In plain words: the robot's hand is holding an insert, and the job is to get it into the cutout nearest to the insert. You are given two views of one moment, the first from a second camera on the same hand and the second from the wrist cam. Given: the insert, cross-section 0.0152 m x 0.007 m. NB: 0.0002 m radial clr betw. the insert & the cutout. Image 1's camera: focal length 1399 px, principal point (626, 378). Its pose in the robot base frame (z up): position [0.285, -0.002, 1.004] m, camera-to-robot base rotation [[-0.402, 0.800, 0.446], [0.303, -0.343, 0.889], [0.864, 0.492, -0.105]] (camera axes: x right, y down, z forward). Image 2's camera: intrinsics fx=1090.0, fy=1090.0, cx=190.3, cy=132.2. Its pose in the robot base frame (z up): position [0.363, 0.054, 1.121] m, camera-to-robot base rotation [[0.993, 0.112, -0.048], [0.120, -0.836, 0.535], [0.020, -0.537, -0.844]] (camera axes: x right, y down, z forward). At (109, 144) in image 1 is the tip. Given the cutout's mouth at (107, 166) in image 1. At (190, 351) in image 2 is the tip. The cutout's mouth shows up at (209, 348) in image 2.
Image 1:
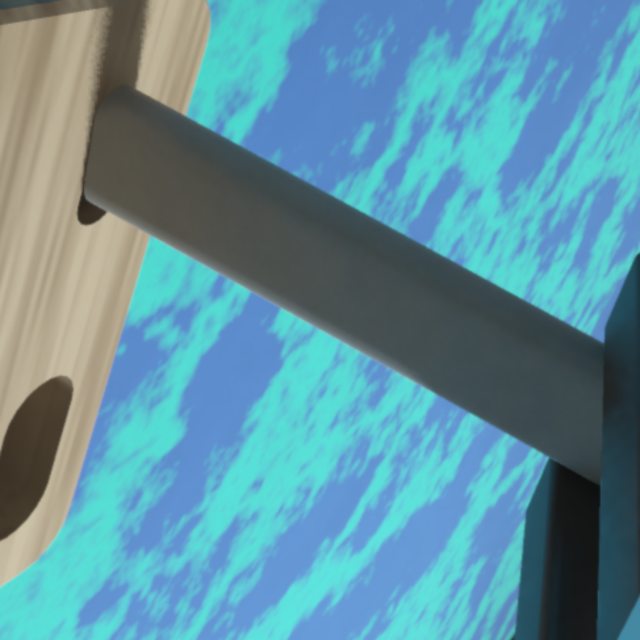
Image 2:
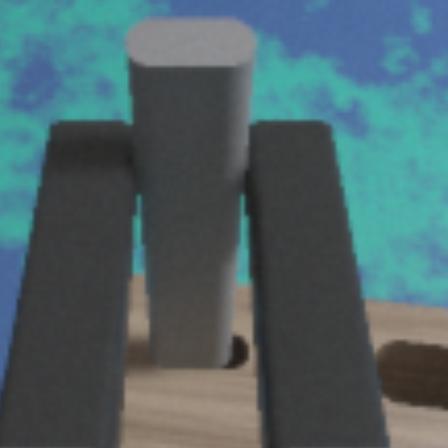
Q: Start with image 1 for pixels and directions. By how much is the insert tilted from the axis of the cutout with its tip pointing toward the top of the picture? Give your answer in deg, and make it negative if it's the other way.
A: -1
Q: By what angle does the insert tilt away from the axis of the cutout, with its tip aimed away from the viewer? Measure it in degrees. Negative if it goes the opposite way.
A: 1
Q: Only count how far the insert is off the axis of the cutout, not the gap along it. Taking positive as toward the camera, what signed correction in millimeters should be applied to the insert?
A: -2.7 mm
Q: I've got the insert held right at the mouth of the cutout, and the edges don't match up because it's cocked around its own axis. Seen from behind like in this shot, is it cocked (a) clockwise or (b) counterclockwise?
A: b
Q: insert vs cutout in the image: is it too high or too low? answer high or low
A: high
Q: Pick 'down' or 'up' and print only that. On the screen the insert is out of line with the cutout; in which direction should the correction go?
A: down
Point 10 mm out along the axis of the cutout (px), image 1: (179, 208)
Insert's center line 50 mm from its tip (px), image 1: (489, 353)
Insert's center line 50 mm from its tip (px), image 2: (190, 229)
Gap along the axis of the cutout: 0.3 mm
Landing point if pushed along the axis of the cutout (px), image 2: (190, 352)
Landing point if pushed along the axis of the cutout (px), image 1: (107, 143)
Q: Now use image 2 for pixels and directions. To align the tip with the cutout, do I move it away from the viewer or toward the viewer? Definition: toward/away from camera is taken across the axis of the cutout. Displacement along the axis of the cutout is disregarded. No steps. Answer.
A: Away
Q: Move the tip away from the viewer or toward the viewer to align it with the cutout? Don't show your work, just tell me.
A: Away
